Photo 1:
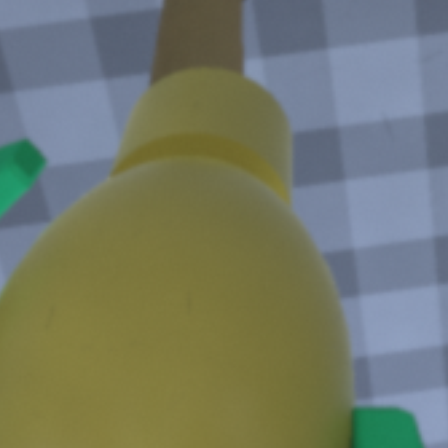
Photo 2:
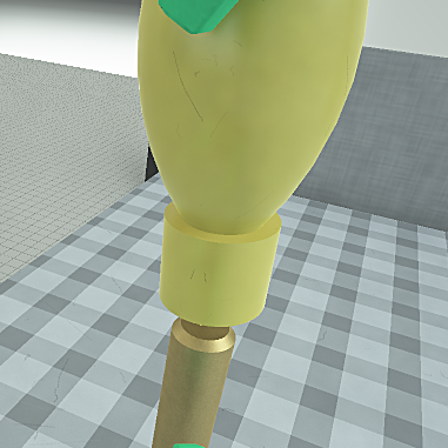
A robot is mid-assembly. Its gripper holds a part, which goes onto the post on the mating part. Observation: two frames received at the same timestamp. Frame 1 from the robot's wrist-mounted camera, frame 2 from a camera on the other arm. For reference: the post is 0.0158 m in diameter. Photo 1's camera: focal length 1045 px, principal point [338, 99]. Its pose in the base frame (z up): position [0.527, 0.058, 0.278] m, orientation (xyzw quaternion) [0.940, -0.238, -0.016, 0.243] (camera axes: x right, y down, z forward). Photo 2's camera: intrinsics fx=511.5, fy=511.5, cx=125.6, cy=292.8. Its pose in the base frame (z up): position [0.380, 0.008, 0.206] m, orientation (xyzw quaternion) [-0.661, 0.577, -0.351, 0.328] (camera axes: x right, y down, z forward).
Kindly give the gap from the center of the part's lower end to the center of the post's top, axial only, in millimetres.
6.9
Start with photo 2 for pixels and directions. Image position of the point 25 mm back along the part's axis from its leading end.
[224, 198]
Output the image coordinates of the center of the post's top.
[205, 325]
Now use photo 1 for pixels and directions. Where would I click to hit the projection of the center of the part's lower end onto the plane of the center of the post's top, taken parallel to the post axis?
[210, 121]
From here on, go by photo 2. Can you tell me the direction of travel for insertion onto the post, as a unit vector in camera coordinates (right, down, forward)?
[-0.09, 0.84, 0.54]
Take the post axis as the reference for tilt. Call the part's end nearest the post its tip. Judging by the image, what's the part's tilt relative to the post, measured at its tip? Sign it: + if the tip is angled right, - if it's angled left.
3.4°
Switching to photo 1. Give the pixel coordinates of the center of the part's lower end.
[209, 143]
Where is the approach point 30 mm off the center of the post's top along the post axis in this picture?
[185, 238]
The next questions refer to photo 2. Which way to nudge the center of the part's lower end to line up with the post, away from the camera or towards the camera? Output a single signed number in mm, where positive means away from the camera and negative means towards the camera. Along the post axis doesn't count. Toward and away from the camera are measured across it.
-2.8
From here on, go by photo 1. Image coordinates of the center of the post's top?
[193, 126]
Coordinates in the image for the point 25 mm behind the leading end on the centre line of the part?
[193, 233]
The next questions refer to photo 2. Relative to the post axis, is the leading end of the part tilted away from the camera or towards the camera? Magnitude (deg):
2.2° away
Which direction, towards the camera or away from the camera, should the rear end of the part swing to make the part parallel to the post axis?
Away
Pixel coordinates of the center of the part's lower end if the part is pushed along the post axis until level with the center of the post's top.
[206, 319]
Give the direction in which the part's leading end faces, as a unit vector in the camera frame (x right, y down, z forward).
[-0.02, 0.83, 0.56]
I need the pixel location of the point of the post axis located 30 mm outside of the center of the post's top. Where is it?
[229, 210]
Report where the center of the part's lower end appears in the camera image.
[211, 295]
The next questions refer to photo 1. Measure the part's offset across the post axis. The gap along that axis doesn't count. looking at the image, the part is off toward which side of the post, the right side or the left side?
the right side
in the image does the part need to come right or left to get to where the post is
left
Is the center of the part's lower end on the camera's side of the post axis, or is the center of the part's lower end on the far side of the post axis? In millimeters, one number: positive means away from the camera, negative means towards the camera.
-1.2
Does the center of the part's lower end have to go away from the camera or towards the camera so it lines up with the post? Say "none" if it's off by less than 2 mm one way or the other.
none
